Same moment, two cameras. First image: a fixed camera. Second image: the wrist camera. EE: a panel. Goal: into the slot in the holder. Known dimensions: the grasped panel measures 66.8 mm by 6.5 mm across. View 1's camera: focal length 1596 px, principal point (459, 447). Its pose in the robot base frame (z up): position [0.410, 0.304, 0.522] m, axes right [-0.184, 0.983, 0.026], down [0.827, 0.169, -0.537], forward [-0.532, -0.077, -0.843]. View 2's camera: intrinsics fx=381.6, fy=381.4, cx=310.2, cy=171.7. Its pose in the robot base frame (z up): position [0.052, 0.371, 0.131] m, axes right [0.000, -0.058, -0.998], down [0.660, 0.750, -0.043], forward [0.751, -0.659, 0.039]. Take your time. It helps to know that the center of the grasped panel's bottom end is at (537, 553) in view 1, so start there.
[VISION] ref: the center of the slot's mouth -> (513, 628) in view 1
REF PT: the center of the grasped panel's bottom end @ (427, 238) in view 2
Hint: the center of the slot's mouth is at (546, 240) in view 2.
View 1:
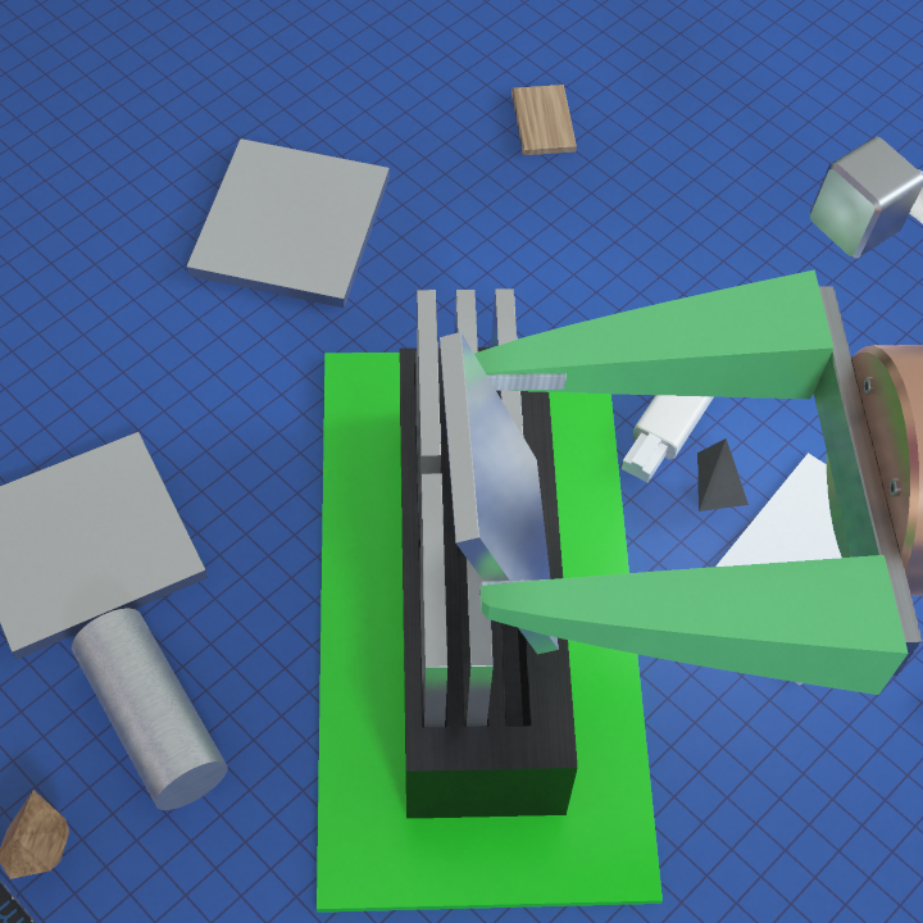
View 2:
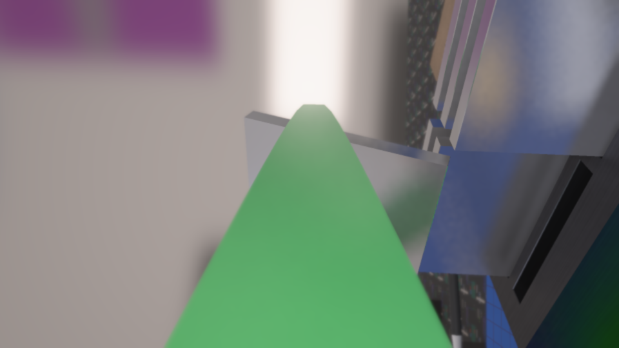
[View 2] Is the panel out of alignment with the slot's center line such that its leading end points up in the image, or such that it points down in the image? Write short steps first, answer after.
Leading end at (427, 238)
10 mm back along its center line: (400, 230)
If it were straight, that would be at (400, 237)
The difference has a component of 6.9 px up in the image
At about 2.75 px/mm, that's 6.9 / 2.75 = 2.5 mm
Its back end leans asin(2.5 / 10) = 14° that way, so its leading end points down in the image
Answer: down
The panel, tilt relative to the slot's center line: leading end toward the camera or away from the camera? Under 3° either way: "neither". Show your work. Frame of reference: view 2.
Leading end at (427, 238)
10 mm back along its center line: (400, 230)
If it were straight, that would be at (400, 237)
The difference has a component of 1.4 px away from the camera
At about 0.54 px/mm, that's 1.4 / 0.54 = 2.6 mm
Its back end leans asin(2.6 / 10) = 15° that way, so its leading end points toward the camera
Answer: toward
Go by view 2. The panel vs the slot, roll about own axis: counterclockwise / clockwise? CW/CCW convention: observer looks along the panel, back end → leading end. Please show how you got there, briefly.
Across its leading end, its midline runs from (411, 297) to (449, 161)
Matched to the slot, that would run from (411, 295) to (448, 163)
So it's rolled about 2° counterclockwise
Answer: counterclockwise
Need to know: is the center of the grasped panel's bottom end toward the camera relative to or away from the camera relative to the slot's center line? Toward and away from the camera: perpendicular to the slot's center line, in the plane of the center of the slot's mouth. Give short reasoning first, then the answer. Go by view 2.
View 2: leading end at (427, 238), slot at (546, 240)
View 1: leading end at (537, 553), slot at (513, 628)
Let g be the gap along the axis, d the offset away from view 2's camera, and s the offset downward in view 2
s ≈ 1.3 mm
In view 2 it looks 36.7 mm out along the axis: 0.87 g + 0.49 d = 36.7
In view 1 it looks 23.6 mm out along the axis: 0.44 g - 0.73 d - 0.52 s = 23.6
Solving: g = 45.5 mm, d = -5.8 mm
Answer: toward
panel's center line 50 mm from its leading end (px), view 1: (485, 474)
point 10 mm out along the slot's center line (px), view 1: (514, 615)
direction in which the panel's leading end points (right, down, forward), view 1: [0.33, 0.50, 0.80]
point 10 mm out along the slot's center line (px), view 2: (518, 239)
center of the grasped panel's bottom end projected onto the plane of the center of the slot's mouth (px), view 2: (555, 244)
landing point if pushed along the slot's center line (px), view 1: (528, 619)
